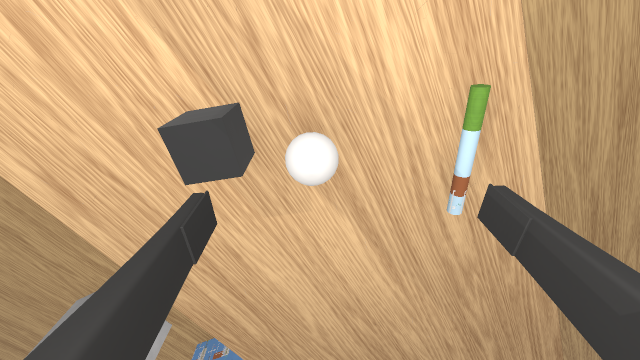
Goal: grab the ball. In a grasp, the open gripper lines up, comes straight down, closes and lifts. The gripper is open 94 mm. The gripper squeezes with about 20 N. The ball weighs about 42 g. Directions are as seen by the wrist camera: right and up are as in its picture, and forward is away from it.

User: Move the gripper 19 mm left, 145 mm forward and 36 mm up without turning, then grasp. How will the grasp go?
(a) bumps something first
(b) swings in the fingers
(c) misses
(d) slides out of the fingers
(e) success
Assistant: e

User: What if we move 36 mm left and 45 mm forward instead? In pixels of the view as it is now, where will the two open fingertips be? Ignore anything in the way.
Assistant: [180, 198] and [359, 194]

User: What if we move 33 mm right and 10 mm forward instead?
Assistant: [308, 204] and [549, 198]
